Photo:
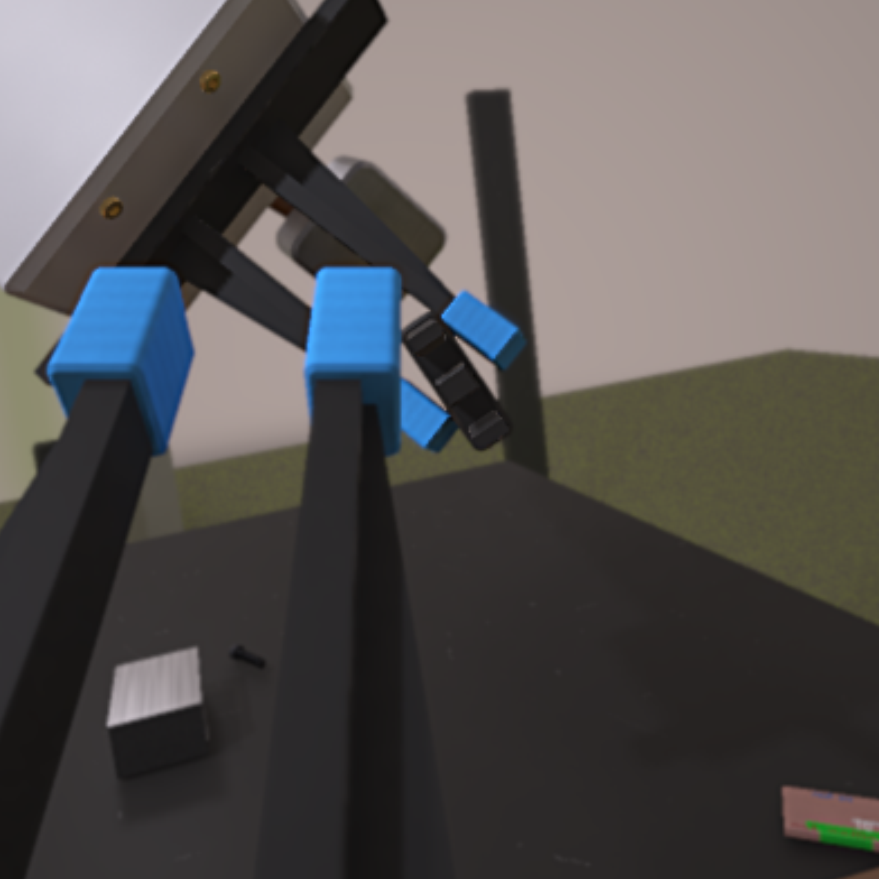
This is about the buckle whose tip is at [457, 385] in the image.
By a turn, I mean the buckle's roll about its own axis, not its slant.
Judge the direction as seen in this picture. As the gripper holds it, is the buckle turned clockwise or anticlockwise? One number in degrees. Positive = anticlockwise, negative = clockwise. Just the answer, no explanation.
-17.8
